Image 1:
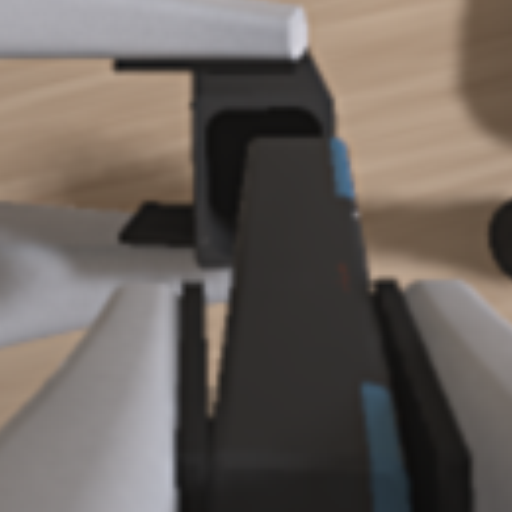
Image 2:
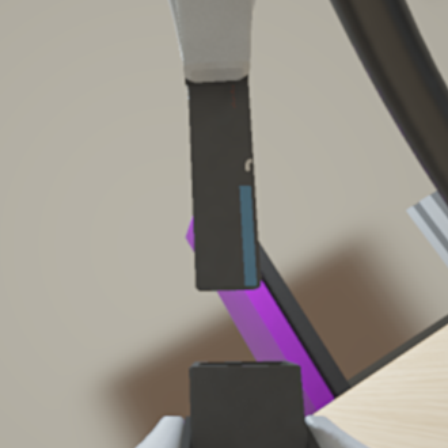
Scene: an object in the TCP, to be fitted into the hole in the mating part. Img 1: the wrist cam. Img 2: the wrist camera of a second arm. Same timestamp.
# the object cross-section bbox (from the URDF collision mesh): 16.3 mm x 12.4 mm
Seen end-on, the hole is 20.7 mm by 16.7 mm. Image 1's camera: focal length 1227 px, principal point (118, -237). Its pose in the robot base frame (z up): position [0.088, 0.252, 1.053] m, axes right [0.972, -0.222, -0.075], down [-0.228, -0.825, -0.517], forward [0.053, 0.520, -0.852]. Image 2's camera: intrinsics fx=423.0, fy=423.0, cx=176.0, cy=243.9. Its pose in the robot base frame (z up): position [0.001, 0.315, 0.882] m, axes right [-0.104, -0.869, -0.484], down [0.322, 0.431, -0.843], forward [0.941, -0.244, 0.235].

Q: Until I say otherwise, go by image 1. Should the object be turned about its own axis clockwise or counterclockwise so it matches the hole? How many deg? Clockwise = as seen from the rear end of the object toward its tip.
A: 0°
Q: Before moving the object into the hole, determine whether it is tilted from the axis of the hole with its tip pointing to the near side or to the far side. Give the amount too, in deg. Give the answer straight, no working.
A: 1° to the far side
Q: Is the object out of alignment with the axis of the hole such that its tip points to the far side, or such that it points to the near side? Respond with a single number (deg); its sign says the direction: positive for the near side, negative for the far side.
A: -1
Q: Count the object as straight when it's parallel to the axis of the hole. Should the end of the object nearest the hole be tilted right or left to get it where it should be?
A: left
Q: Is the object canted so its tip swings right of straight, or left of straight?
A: Right
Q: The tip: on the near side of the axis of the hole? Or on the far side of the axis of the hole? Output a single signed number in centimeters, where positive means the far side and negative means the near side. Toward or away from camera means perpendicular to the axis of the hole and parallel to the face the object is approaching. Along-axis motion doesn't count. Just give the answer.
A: -0.18
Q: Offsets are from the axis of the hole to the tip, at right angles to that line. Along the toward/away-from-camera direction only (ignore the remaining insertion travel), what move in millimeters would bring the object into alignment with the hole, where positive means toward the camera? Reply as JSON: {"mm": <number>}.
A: {"mm": -1.8}
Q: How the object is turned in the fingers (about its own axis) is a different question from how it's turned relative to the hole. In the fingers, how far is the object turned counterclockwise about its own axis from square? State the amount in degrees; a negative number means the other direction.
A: 0
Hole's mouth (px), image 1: (265, 181)
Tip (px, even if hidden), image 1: (300, 201)
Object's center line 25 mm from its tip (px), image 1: (301, 271)
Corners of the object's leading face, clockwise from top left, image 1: (253, 141), (341, 141), (347, 263), (259, 262)
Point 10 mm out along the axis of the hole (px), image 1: (269, 203)
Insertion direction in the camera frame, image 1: [0.07, 0.06, 1.00]
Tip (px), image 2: (227, 290)
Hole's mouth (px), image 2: (241, 363)
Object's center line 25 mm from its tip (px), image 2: (223, 196)
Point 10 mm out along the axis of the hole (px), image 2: (239, 321)
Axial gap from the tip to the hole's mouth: 1.80 cm
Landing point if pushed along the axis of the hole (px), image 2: (231, 362)
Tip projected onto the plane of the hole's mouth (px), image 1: (290, 163)
